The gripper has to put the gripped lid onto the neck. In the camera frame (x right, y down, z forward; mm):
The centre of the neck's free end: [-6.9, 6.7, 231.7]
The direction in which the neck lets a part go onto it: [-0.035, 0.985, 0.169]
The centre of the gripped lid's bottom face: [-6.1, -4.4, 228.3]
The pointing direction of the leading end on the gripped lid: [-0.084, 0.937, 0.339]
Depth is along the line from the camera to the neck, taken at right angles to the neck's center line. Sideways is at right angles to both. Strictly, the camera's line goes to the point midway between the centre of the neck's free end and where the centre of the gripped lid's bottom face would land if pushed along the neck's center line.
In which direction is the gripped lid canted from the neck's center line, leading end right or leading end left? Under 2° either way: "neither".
Left
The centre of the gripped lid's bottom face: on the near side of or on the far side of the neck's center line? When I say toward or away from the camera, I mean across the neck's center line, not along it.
Near side
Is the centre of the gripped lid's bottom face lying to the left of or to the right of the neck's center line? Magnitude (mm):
0.4 mm right
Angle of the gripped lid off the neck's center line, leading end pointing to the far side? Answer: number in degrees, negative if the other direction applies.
+10
